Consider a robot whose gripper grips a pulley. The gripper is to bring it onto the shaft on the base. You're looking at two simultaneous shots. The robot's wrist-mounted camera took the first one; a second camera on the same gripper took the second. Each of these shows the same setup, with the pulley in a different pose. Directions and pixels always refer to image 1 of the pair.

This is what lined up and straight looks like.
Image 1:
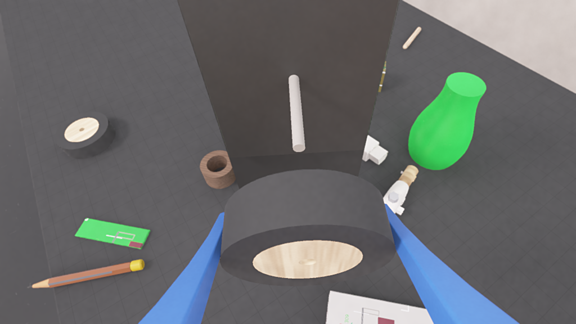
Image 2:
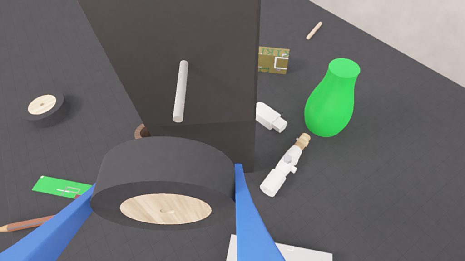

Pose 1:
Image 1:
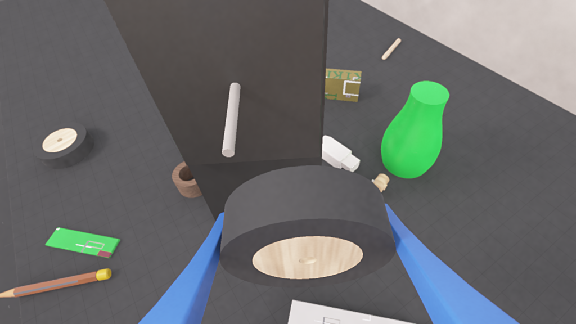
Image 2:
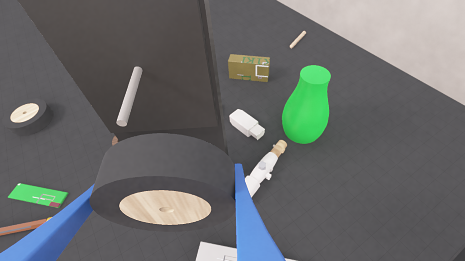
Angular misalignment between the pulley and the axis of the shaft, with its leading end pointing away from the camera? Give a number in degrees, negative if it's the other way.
0.0
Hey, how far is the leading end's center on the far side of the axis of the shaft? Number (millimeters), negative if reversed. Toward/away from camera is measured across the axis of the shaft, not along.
-4
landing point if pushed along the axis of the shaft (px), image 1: (299, 148)
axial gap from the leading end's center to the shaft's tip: 29 mm

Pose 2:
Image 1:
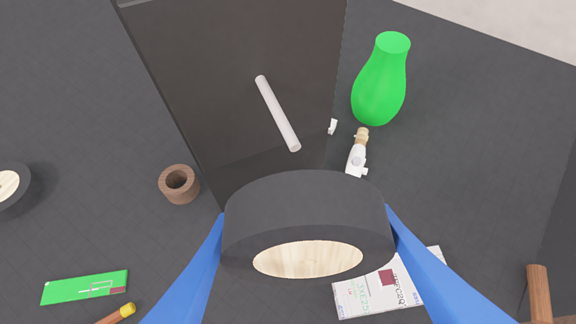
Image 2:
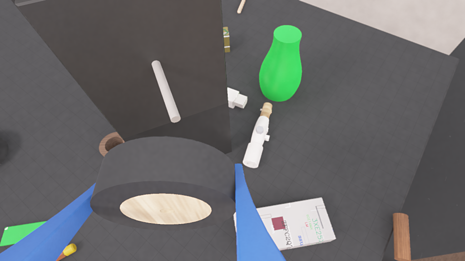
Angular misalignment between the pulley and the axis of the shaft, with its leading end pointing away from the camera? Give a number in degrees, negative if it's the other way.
+9.3
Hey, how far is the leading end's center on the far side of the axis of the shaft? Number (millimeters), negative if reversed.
-5
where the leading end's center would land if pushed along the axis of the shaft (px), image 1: (274, 150)
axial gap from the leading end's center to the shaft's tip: 28 mm

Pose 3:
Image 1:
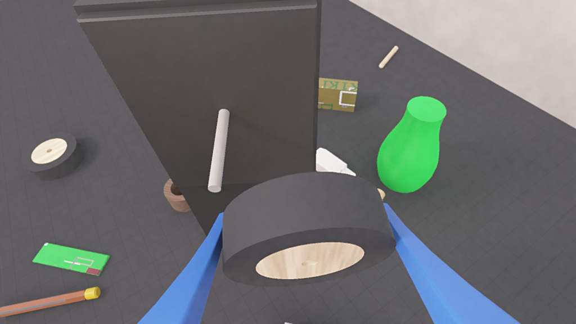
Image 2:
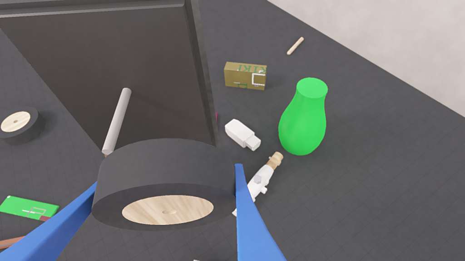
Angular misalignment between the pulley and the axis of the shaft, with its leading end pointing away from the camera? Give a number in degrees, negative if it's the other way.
-3.0
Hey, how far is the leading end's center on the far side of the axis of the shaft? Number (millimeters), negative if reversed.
-9
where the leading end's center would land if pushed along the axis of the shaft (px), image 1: (299, 177)
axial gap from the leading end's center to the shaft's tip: 15 mm

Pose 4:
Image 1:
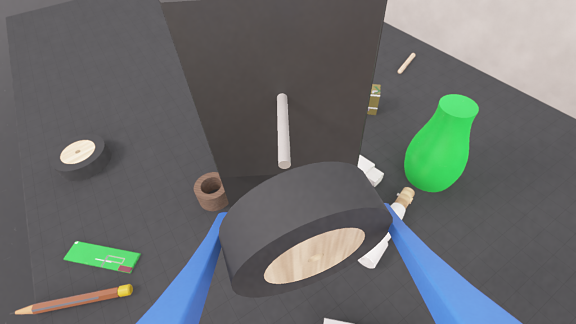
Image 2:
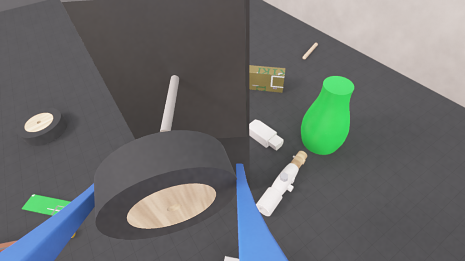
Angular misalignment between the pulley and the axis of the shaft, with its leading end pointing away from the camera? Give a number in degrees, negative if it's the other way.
-3.7
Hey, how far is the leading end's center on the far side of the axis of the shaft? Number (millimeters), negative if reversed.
0
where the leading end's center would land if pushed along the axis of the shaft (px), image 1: (293, 163)
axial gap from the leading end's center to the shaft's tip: 22 mm
